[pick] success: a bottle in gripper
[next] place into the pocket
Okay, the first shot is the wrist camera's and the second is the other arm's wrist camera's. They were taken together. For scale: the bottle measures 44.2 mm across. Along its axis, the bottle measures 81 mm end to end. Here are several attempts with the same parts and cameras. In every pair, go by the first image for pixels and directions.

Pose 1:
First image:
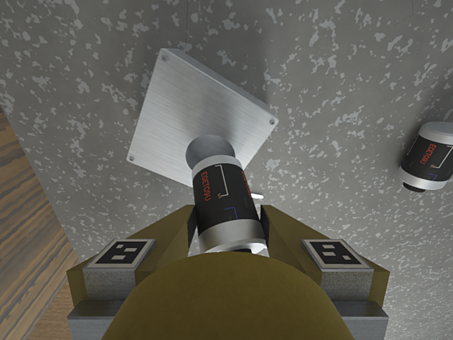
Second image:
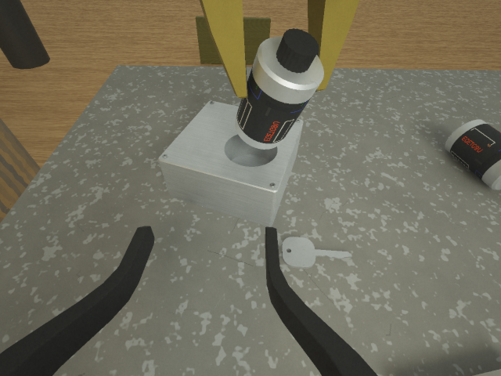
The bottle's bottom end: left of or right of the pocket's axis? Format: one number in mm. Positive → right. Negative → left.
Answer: 6.8
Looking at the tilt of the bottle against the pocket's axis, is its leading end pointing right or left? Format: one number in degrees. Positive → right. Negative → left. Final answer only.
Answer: -13
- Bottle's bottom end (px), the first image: (217,170)
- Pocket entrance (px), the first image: (210,157)

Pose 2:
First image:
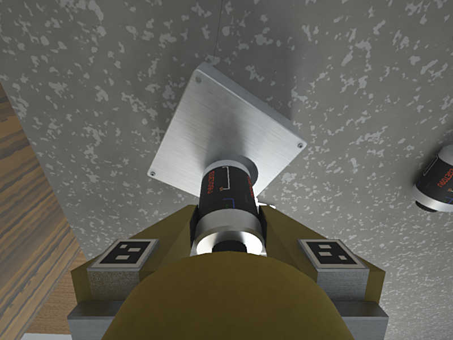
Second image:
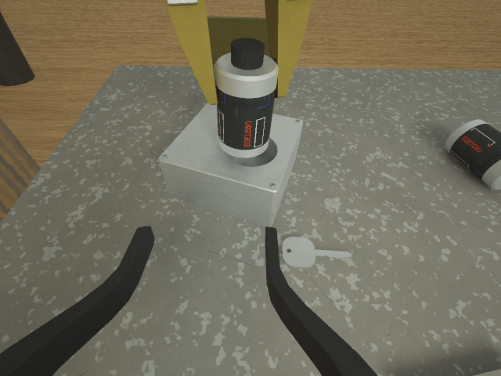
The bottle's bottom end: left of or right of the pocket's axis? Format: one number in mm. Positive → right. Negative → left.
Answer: -6.5
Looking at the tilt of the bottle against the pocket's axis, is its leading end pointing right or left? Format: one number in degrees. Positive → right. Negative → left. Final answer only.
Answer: -2
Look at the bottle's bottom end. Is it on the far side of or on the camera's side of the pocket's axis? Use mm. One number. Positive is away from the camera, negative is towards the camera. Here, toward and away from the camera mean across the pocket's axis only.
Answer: -1.9
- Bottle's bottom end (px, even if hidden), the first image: (226,178)
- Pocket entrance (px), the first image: (233,175)

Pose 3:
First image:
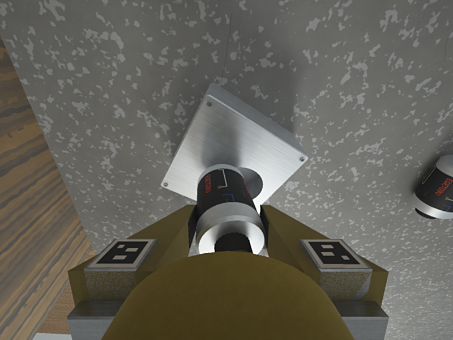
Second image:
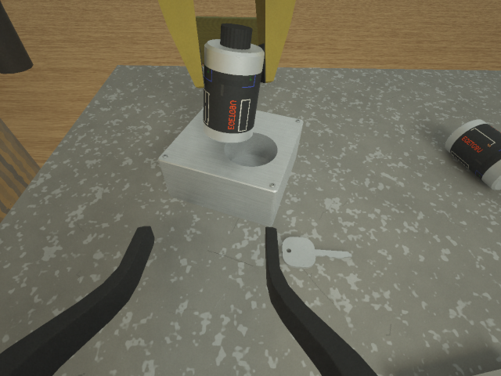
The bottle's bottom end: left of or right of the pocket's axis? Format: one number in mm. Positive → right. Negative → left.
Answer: -18.3
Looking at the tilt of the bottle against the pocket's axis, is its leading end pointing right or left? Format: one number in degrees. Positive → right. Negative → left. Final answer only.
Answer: -8
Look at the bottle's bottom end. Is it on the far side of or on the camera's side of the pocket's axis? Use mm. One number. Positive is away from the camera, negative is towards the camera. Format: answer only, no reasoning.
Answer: -12.9
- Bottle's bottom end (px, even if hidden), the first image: (221,184)
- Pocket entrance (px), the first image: (239,186)

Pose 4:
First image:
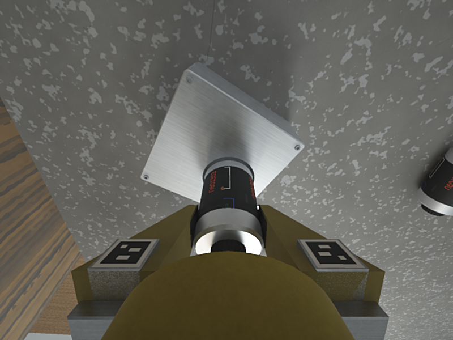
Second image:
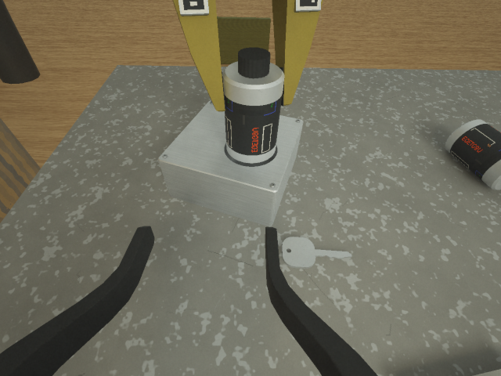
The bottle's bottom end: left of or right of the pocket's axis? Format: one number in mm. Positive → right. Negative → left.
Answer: 0.0
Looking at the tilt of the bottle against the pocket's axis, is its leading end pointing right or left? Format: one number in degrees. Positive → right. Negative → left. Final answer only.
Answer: 0
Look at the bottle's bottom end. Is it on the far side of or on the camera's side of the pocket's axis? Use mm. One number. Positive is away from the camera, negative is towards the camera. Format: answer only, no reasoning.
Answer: 0.0
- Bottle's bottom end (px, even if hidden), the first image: (228,179)
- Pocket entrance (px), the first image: (228,179)

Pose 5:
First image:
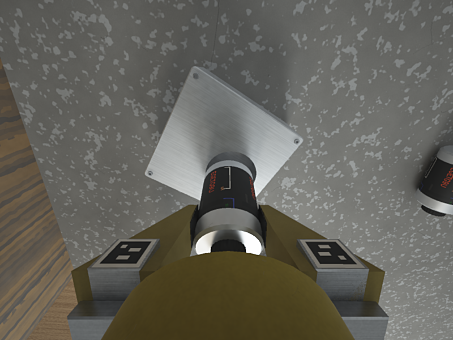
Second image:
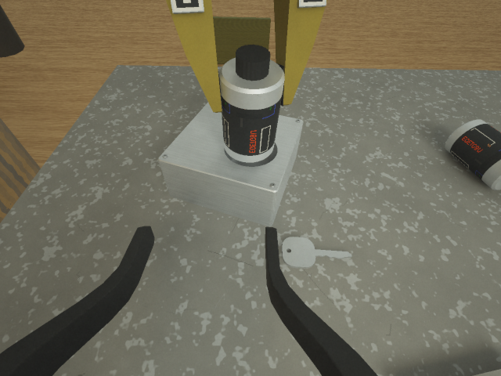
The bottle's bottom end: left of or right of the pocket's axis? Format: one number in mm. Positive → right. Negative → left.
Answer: -2.4
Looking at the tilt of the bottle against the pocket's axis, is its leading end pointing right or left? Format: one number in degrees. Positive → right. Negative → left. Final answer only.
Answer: 1
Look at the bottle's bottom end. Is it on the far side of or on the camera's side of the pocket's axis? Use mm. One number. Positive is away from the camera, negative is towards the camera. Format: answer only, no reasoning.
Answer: 1.3
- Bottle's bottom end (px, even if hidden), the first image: (228,179)
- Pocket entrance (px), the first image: (230,174)
